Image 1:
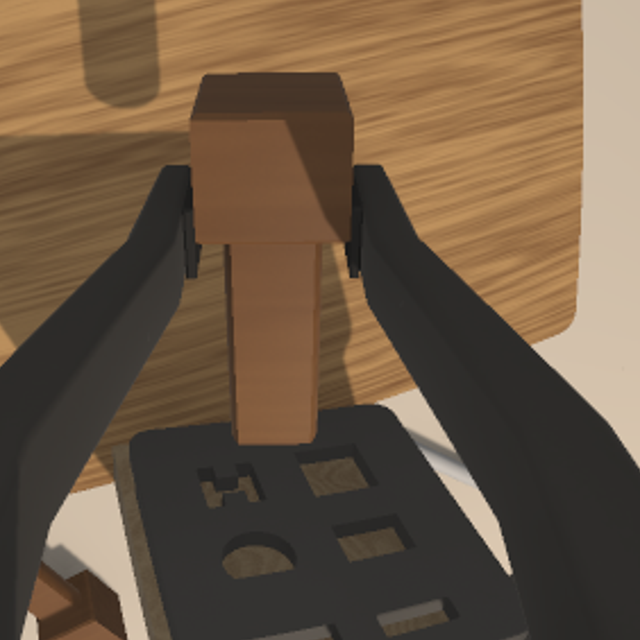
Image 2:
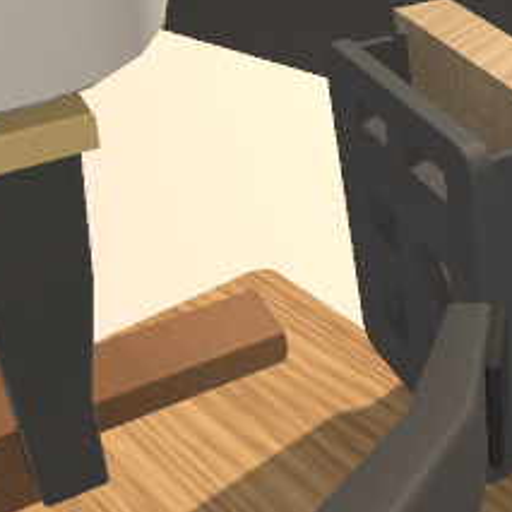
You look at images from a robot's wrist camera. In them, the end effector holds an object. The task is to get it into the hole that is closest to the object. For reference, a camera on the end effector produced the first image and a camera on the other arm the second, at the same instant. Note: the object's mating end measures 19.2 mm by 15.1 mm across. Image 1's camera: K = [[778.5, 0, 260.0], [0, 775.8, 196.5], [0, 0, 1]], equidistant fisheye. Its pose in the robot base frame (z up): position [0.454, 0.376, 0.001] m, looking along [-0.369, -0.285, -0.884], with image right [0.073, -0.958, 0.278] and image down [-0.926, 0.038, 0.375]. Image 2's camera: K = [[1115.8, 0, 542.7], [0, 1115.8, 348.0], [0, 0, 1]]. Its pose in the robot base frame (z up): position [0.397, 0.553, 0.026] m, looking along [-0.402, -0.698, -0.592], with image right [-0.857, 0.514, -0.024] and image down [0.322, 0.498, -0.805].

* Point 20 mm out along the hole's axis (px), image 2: (362, 294)
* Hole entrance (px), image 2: (434, 271)
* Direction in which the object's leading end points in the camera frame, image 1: [0.01, 0.91, 0.41]
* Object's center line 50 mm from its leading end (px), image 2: (63, 401)
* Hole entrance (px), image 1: (259, 558)
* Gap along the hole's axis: 44 mm
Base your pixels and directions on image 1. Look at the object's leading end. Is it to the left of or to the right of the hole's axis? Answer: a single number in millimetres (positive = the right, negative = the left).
0
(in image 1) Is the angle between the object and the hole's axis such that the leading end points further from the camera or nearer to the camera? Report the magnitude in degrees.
Further, 3°
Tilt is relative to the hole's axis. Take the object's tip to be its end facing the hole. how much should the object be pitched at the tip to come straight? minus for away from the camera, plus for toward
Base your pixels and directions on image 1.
+3°
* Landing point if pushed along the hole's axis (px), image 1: (259, 558)
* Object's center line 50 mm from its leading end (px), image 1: (272, 233)
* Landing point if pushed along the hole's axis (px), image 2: (433, 271)
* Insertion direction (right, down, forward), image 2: [0.86, -0.32, 0.40]
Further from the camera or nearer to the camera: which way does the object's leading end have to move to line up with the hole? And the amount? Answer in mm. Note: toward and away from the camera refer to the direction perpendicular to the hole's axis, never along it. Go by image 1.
0 mm
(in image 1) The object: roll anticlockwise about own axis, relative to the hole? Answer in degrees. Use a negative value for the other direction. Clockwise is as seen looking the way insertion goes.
-17
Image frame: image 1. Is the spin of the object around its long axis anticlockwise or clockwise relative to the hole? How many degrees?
Clockwise, 17°
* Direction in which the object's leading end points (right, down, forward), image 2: [0.80, -0.35, 0.48]
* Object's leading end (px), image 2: (270, 324)
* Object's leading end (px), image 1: (274, 429)
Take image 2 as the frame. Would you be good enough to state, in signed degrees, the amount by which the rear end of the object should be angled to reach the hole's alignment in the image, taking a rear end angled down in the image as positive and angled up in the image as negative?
-2°
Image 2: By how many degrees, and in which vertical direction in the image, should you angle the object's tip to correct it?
2° down
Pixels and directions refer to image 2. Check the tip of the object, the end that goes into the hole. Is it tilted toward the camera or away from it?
Away from it
